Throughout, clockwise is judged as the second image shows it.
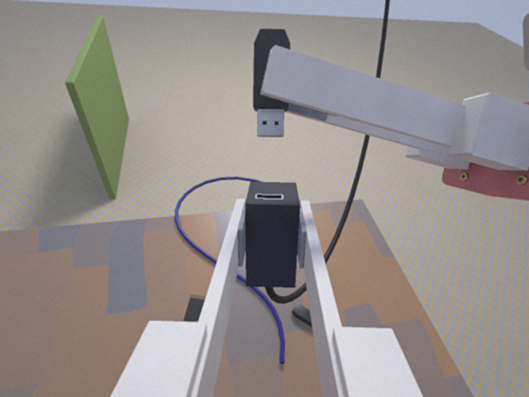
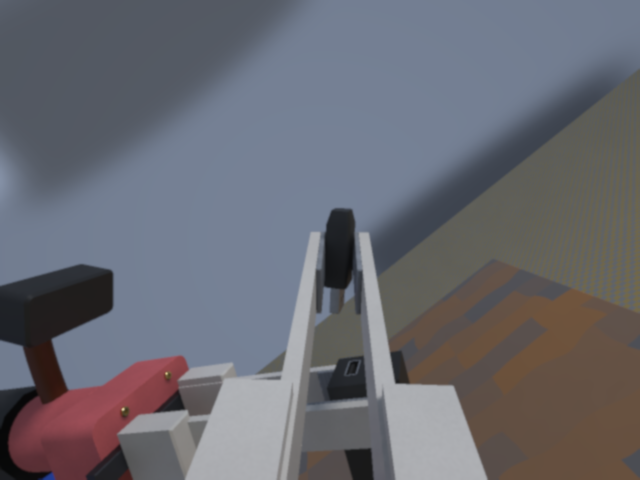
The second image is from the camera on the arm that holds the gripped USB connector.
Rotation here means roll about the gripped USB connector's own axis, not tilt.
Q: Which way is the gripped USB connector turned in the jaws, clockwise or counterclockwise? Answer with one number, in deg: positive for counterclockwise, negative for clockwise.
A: -11
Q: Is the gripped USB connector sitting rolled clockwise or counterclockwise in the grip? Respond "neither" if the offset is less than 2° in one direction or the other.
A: clockwise
